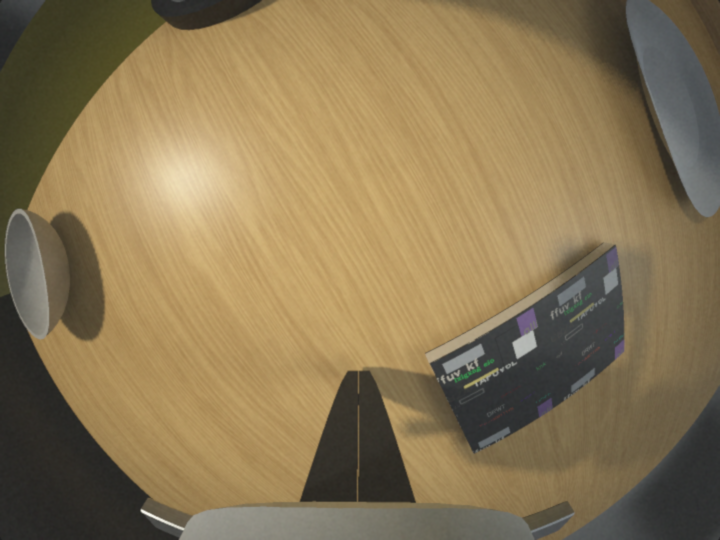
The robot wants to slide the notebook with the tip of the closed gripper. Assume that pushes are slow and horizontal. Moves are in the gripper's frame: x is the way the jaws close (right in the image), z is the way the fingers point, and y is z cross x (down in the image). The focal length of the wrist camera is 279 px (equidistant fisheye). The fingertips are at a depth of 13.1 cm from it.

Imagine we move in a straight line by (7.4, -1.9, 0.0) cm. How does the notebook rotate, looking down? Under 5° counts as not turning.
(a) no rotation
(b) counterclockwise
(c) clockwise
c

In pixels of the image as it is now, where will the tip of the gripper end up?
(504, 339)

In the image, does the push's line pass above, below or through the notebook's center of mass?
Above it
